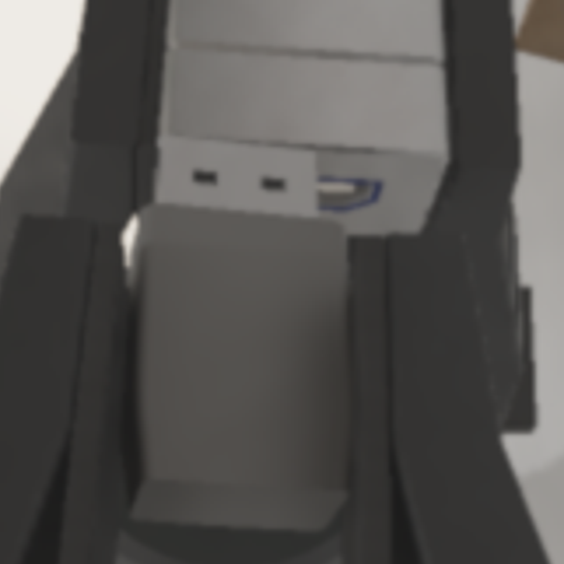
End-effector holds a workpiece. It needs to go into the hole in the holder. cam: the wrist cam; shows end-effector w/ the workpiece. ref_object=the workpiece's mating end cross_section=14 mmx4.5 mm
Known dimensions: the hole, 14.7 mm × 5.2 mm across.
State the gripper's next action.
Swing the workpiece's back end 2 degrees left and 4 degrees farther from the camera, pivoting on its tip. Twist it 7 degrees counterclockwise, as seen from its back end. Shift the workpiece 6 mm right and 11 mm farther from the camera. Then slide it straight in.

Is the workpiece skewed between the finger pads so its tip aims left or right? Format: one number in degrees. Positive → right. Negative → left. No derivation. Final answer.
-3
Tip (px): (234, 154)
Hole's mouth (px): (296, 192)
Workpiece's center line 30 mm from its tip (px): (236, 459)
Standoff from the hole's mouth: 2 mm
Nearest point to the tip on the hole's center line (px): (295, 211)
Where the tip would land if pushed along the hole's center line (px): (235, 135)
